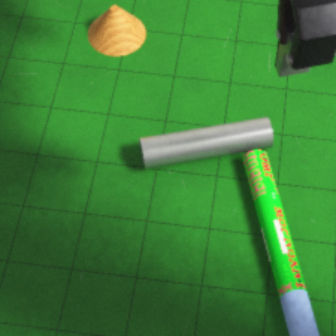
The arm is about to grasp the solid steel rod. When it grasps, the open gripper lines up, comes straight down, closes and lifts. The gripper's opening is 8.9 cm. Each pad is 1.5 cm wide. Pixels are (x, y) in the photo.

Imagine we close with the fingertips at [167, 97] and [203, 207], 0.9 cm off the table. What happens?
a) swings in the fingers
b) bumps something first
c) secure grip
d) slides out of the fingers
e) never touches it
c
